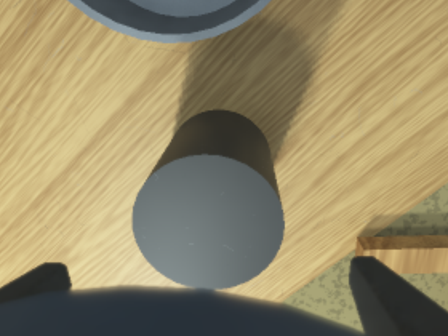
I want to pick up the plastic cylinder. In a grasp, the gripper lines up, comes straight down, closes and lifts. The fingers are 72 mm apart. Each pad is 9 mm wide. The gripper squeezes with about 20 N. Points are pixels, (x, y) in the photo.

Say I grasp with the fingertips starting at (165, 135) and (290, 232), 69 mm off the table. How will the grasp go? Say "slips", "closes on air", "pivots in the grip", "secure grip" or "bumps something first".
secure grip
